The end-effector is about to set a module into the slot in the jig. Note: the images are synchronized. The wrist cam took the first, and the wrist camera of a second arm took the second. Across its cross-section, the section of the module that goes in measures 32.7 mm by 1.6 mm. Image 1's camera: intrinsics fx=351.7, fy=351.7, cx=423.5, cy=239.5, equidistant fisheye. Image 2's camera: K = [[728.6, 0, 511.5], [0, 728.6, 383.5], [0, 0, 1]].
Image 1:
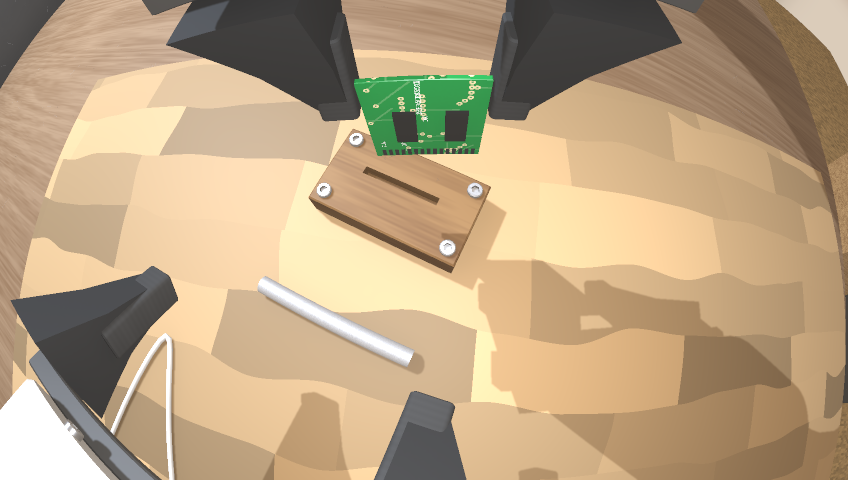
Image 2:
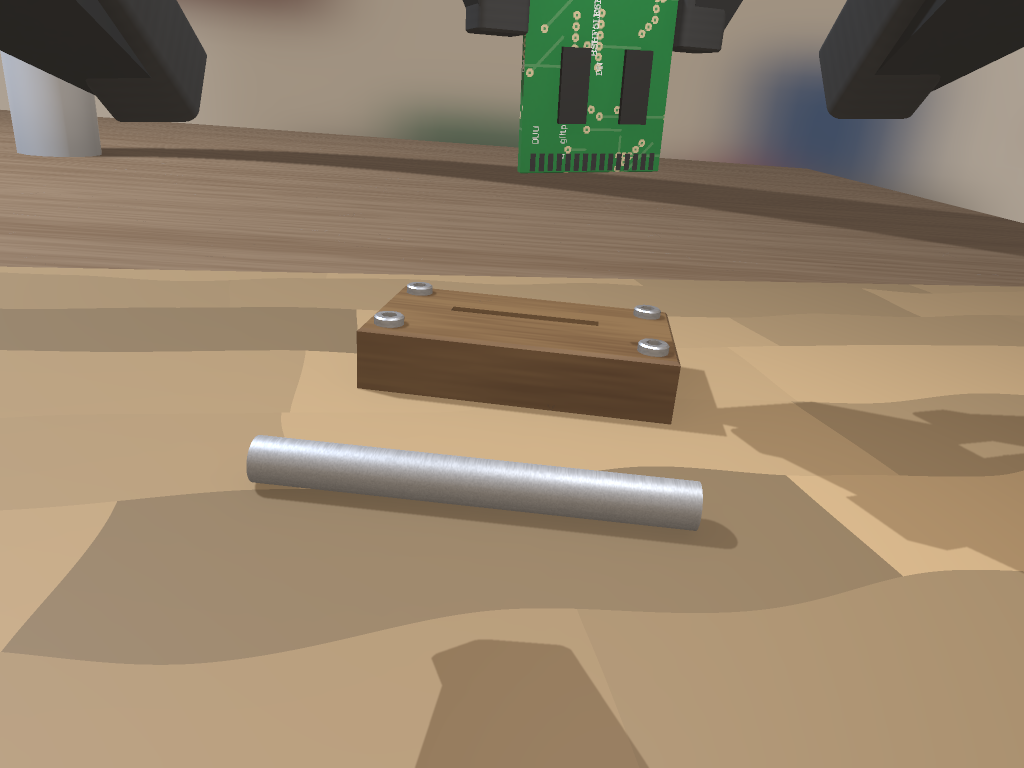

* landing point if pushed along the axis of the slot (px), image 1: (426, 194)
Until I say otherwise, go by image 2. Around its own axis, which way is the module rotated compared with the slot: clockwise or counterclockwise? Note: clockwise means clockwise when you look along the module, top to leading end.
counterclockwise
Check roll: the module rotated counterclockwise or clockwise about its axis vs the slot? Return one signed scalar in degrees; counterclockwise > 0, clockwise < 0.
26
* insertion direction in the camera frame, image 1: [-0.01, 0.28, 0.96]
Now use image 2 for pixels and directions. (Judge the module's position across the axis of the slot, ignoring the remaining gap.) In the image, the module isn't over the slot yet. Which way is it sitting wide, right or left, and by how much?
Right, 11.6 mm
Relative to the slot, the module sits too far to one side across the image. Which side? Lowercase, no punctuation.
right
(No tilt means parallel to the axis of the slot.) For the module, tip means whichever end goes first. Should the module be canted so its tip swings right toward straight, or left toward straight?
Left
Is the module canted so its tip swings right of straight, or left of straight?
Right
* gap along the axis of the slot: 33.6 mm
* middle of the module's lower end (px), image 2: (589, 172)
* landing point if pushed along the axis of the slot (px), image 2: (573, 320)
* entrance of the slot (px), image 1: (400, 185)
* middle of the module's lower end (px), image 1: (427, 152)
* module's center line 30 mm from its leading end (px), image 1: (424, 95)
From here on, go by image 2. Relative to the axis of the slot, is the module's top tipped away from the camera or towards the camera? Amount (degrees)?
towards, 3°
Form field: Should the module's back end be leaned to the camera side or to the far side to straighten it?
The back end should be leaned 3° to the far side.
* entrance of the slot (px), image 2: (524, 316)
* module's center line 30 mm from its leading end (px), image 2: (602, 17)
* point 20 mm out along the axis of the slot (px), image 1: (397, 161)
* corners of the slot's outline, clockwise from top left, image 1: (366, 166), (439, 198), (436, 205), (362, 172)
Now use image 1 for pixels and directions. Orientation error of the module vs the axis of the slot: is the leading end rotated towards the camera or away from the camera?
away
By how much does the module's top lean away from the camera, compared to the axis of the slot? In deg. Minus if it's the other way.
-2
